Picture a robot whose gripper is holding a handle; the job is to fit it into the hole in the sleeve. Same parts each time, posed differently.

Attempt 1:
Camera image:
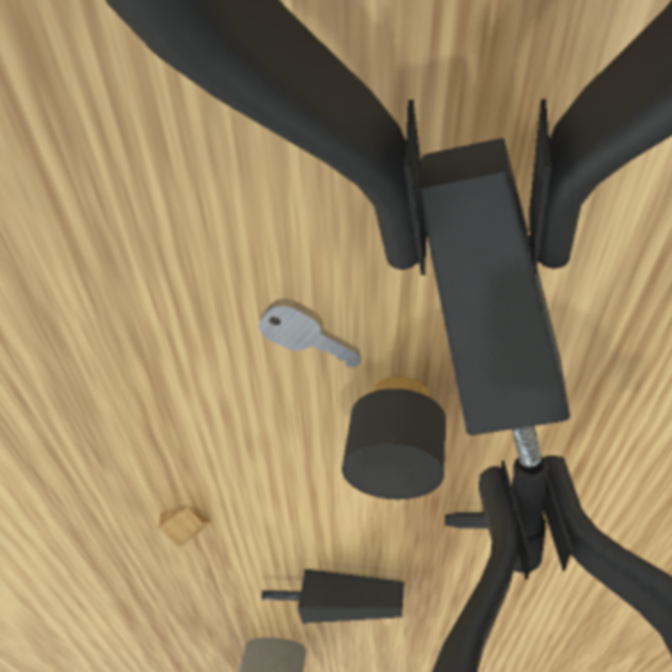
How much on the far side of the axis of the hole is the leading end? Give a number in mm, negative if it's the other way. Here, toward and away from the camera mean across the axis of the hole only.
1.6
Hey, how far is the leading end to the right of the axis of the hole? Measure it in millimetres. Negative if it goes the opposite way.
-0.3
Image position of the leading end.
[530, 458]
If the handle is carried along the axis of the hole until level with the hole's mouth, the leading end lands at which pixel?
[530, 460]
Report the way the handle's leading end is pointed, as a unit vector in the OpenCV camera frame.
[0.20, 0.73, 0.65]

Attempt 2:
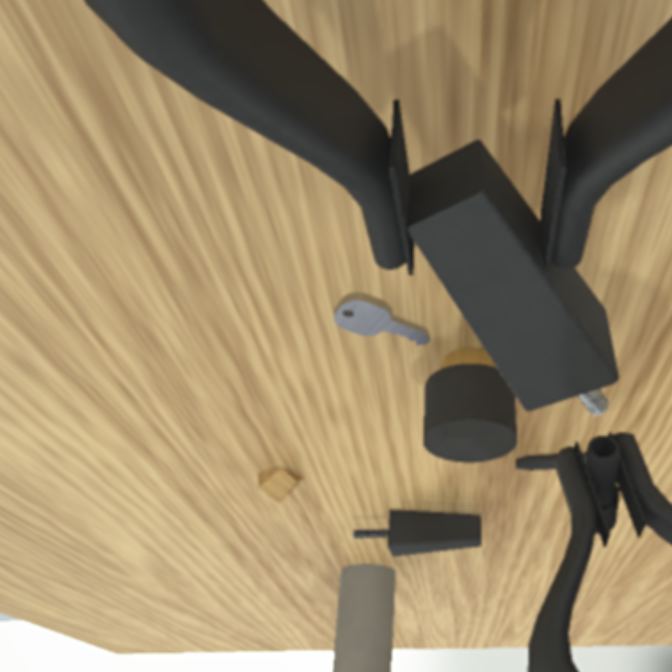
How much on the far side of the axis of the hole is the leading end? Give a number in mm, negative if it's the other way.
3.5
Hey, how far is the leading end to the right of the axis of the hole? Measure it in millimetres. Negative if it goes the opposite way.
-2.1
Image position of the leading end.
[598, 406]
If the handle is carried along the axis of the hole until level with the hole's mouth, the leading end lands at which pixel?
[596, 436]
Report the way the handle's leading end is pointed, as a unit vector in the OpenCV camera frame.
[0.48, 0.51, 0.72]

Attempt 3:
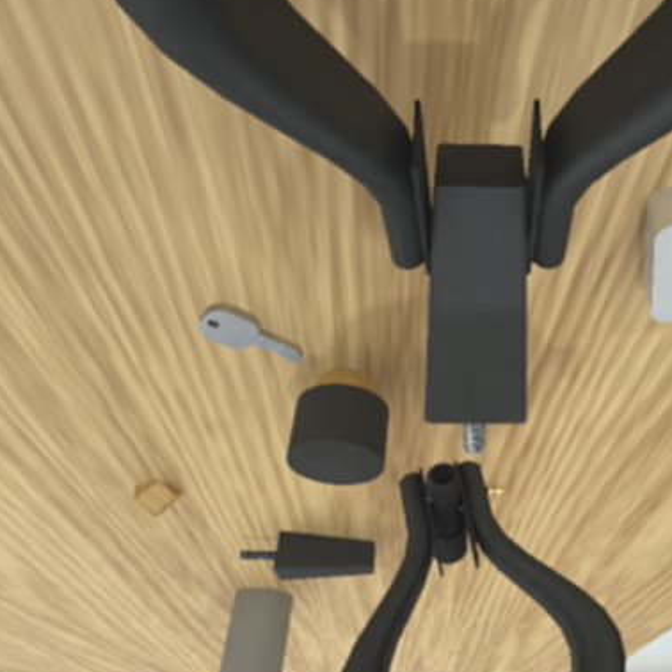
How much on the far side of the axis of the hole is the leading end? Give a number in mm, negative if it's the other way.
1.5
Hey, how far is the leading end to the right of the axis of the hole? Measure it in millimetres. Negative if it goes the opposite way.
8.9
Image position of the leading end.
[474, 446]
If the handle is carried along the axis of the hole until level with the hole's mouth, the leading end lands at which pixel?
[474, 468]
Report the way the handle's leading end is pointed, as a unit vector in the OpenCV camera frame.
[-0.02, 0.69, 0.73]

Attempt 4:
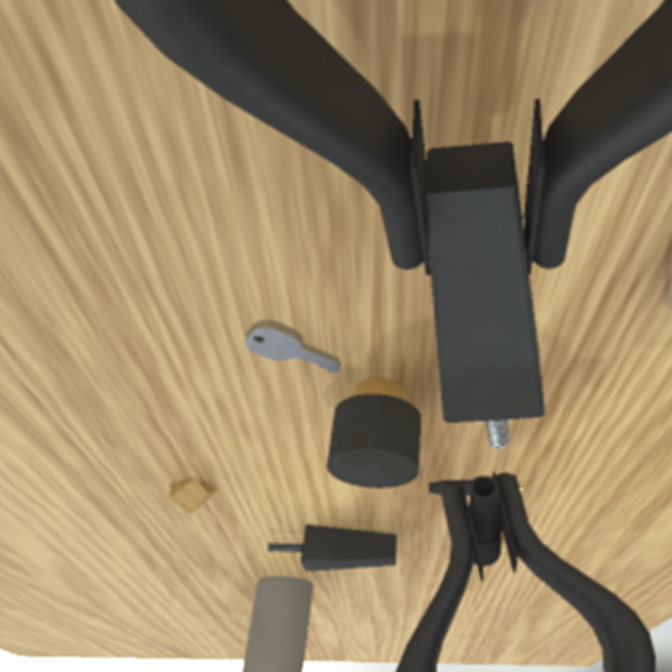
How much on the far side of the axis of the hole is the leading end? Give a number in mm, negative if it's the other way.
-0.2
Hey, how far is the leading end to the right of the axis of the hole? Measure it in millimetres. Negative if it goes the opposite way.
4.1
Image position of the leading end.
[499, 440]
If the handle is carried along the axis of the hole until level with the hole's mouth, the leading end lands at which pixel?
[497, 488]
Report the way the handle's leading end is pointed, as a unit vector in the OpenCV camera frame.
[0.08, 0.66, 0.75]

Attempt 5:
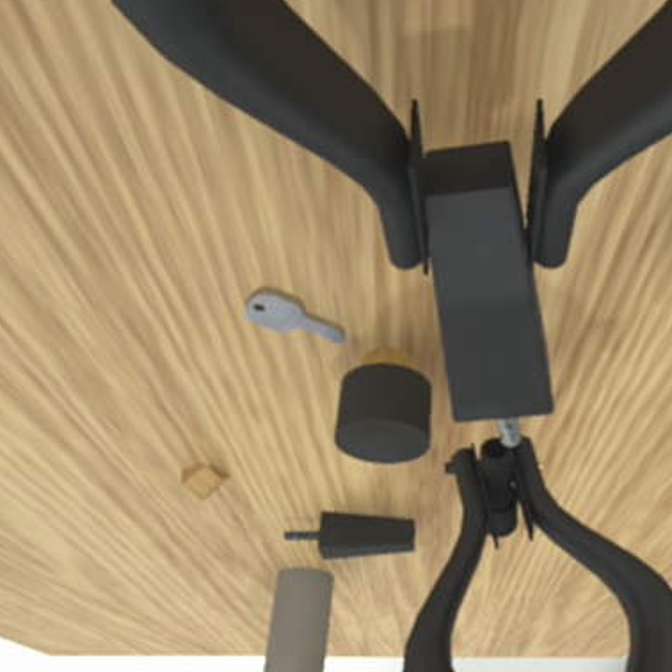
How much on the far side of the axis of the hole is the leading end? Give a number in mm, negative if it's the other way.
-1.2
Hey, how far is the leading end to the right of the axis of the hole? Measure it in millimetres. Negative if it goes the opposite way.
4.2
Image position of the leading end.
[510, 437]
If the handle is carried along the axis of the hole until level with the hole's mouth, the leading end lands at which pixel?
[511, 452]
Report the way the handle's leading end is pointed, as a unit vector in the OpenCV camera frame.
[0.13, 0.65, 0.75]
